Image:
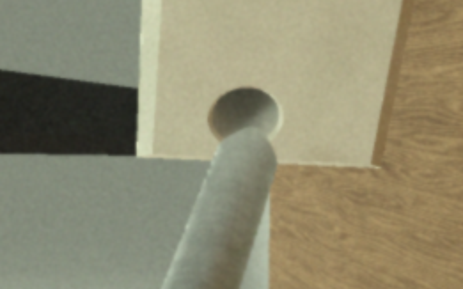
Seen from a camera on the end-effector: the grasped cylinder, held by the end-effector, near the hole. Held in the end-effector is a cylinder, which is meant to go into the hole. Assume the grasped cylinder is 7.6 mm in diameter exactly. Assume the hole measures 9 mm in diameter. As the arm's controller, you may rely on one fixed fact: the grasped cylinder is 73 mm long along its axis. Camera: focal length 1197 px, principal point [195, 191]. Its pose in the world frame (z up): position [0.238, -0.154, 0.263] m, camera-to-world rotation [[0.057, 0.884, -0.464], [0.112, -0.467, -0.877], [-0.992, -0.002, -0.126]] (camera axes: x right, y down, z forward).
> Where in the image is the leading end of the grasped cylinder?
[252, 140]
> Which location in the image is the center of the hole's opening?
[245, 118]
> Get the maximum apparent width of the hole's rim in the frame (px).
68 px
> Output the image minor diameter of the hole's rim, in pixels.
56 px
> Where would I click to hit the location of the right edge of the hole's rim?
[279, 114]
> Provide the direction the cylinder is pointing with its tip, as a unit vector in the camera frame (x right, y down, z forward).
[0.22, -0.56, 0.80]
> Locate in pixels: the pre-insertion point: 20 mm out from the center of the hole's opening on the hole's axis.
[254, 210]
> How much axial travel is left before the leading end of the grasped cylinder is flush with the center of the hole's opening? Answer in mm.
11.7 mm
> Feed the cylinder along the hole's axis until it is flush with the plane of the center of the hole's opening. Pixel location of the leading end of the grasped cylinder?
[247, 89]
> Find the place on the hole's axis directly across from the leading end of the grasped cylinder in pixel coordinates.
[250, 169]
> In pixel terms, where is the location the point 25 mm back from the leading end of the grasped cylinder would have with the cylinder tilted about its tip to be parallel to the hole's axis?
[267, 274]
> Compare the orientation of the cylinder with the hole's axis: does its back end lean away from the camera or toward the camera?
toward
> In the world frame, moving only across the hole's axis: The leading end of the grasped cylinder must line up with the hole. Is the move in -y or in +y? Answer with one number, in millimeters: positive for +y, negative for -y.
-4.0
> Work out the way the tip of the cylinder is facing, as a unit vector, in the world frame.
[-0.85, -0.41, -0.32]
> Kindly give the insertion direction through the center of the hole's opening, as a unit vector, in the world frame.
[-0.90, -0.43, -0.08]
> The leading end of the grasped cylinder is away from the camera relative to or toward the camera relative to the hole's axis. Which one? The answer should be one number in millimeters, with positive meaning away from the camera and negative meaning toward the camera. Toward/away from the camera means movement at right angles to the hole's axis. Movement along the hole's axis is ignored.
-4.4
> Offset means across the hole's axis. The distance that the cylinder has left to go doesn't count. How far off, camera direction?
4.4 mm too close to the camera.
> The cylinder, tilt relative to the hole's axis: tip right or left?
right
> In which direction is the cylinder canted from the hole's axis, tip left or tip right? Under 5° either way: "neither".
right
